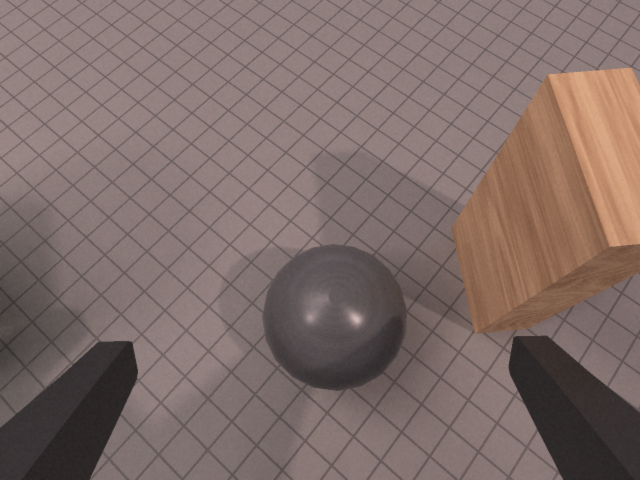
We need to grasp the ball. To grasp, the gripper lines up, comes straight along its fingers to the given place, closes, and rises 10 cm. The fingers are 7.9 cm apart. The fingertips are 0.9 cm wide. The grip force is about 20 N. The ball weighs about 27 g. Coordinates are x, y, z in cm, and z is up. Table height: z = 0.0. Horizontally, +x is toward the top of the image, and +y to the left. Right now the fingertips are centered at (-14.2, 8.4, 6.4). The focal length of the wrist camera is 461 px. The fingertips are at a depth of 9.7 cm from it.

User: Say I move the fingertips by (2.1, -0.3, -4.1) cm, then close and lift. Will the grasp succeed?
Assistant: Yes

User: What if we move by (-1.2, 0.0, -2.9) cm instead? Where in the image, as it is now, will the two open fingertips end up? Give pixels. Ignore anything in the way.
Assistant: (171, 420) and (475, 416)

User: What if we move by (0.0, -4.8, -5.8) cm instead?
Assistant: (349, 383) and (591, 380)
